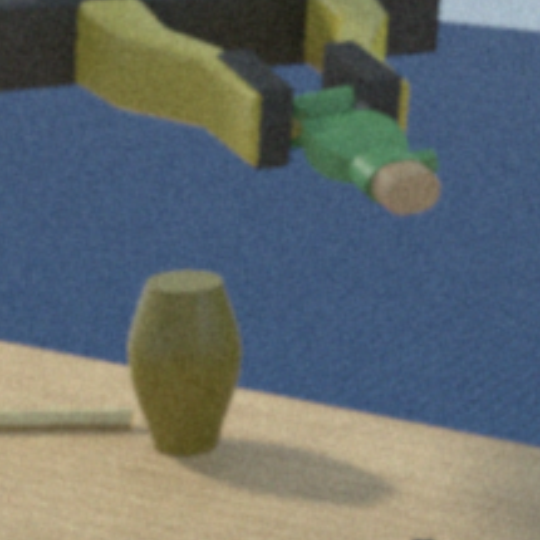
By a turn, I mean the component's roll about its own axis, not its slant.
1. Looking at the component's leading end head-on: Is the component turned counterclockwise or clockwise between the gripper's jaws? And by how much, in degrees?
5 degrees counterclockwise

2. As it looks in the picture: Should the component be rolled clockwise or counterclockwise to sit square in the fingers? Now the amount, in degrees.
5 degrees clockwise

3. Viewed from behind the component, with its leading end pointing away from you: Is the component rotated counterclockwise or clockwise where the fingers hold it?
Clockwise

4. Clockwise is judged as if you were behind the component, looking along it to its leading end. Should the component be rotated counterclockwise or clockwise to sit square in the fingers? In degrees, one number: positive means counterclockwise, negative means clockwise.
5
